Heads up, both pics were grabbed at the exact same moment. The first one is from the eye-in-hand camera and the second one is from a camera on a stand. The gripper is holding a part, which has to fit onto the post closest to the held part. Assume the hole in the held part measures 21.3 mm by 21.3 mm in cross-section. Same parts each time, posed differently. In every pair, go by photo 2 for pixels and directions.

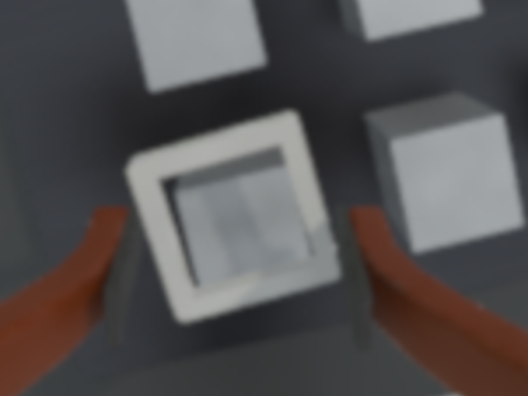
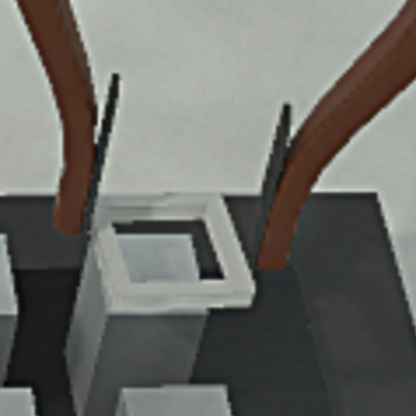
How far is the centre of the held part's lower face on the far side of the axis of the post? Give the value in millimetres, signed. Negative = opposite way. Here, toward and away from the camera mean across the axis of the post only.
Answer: -6.2
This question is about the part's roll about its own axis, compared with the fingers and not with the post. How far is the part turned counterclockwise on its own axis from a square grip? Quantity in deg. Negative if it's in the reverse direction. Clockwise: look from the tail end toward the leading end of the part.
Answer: 17
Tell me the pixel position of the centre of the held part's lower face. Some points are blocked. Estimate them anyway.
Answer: (166, 257)

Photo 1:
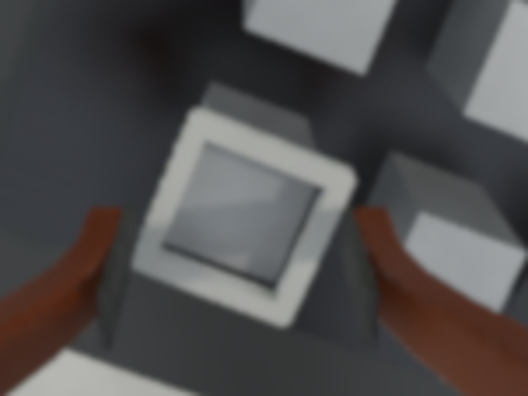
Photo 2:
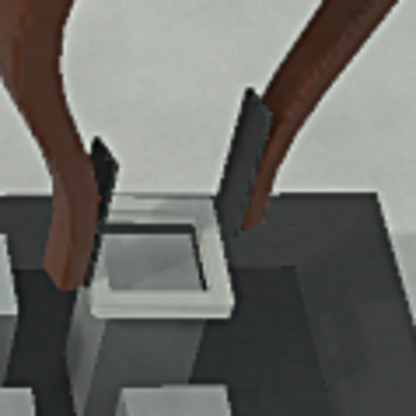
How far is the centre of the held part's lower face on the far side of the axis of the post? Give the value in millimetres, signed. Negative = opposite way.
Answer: -0.1
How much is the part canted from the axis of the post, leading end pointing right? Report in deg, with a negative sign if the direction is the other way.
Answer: 0
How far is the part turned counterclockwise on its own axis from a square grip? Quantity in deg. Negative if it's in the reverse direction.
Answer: -22
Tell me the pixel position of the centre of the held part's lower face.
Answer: (151, 263)

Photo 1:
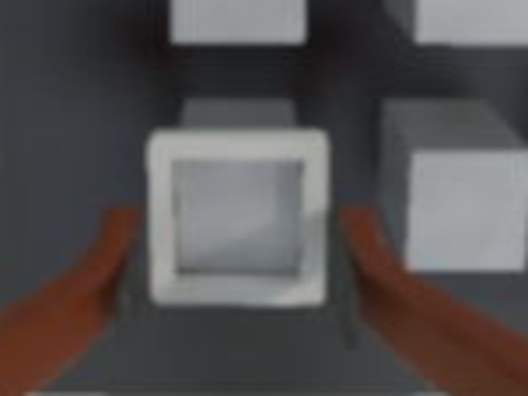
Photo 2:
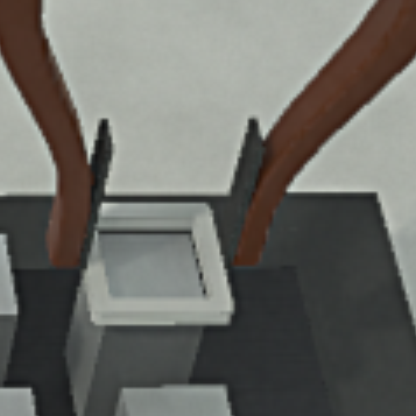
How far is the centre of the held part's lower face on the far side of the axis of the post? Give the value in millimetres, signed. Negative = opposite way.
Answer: 0.0
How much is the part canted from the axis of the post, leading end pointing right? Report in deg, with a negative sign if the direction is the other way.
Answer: 0
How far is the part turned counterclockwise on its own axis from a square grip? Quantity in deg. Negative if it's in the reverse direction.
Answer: 0
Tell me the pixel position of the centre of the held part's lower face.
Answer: (149, 269)
